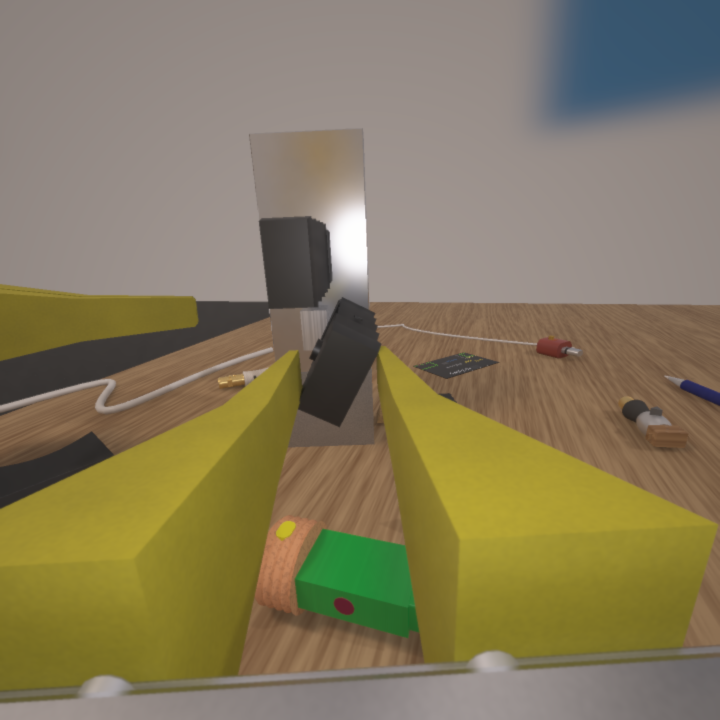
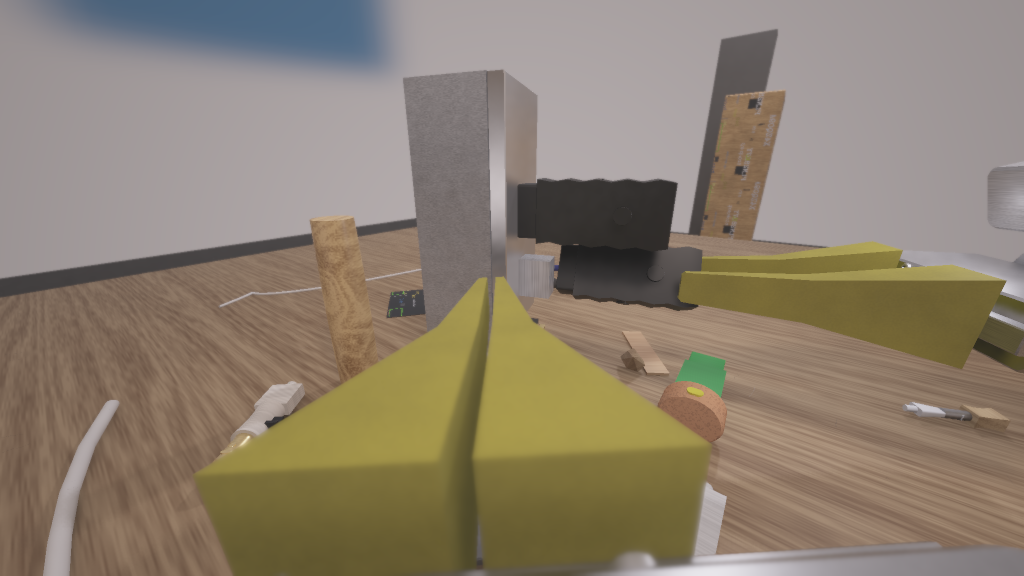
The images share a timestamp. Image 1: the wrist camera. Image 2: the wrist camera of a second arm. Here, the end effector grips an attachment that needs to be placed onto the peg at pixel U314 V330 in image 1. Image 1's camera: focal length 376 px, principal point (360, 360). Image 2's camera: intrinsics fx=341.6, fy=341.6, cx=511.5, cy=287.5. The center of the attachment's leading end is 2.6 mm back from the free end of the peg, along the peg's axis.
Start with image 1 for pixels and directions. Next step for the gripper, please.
Turn the attachment 28° anticlockwise, as seen from its rear end. Shift the attachment 18 mm to the left and 1 mm toward the bottom of the picture. Then slide it straight on.
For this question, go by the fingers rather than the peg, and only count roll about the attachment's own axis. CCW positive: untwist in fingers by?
+28°
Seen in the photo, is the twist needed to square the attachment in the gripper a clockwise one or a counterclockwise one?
It's a counterclockwise twist.
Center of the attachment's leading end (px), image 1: (345, 330)
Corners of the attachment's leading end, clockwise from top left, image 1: (339, 298), (374, 314), (351, 360), (317, 345)
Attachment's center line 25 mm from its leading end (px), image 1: (343, 341)
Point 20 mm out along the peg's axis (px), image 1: (310, 339)
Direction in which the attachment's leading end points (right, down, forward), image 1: [0.00, -0.30, 0.95]
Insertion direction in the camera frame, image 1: [0.00, -0.30, 0.95]
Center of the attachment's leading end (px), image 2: (560, 269)
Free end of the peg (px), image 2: (551, 277)
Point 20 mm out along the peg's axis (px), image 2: (583, 280)
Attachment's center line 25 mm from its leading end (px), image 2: (598, 272)
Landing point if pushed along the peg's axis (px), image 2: (557, 269)
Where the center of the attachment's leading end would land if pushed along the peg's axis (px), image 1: (345, 329)
